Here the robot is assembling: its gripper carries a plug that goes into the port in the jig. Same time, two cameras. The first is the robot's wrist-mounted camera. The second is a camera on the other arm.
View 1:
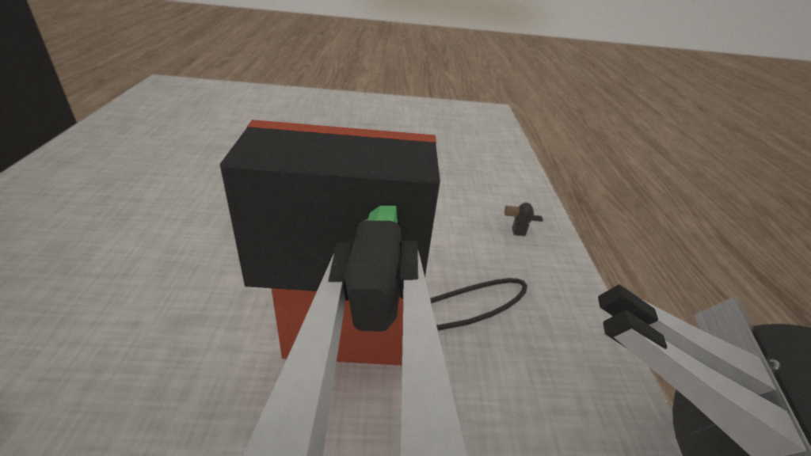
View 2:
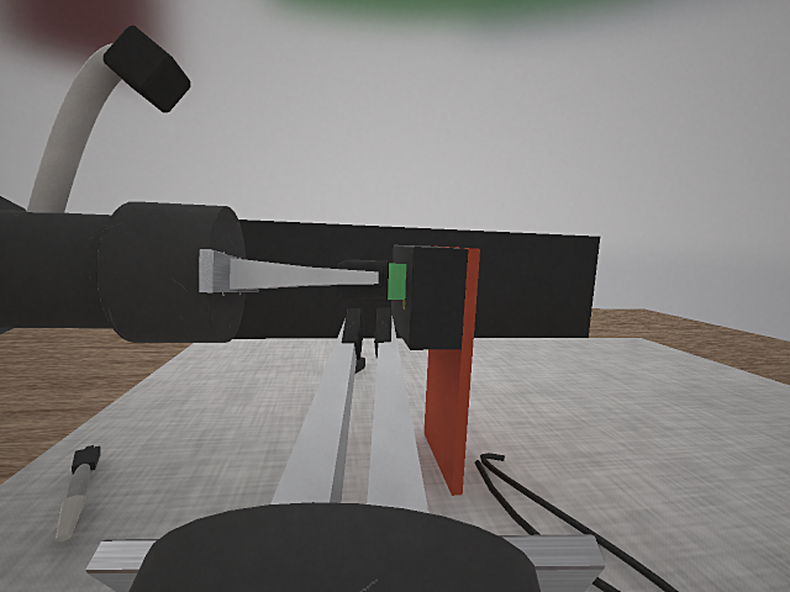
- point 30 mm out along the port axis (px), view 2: (356, 290)
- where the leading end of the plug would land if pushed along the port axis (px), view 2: (406, 282)
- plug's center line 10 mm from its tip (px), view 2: (388, 281)
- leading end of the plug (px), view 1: (384, 229)
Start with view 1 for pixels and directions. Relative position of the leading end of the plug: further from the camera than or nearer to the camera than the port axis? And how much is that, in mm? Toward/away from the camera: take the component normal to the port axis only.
6.3 mm nearer
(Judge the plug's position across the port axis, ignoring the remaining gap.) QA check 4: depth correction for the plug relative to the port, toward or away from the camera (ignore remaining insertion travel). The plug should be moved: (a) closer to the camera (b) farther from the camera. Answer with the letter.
b
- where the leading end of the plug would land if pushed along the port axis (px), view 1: (384, 228)
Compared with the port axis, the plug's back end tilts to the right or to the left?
left
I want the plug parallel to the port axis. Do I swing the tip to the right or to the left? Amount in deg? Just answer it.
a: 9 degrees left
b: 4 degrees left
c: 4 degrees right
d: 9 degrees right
b
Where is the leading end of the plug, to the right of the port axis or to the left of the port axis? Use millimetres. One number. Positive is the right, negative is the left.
4.6
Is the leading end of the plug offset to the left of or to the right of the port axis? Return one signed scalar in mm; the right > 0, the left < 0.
4.6
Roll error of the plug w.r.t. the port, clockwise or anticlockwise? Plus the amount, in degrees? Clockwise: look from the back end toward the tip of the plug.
7 degrees anticlockwise
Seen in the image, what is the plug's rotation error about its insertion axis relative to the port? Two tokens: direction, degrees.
anticlockwise 7
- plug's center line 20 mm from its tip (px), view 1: (378, 263)
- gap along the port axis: 0.6 mm
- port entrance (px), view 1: (371, 239)
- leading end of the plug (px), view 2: (405, 282)
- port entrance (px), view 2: (404, 291)
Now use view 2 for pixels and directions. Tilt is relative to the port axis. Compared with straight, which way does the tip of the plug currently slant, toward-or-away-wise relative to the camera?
Toward the camera
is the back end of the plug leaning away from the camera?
yes
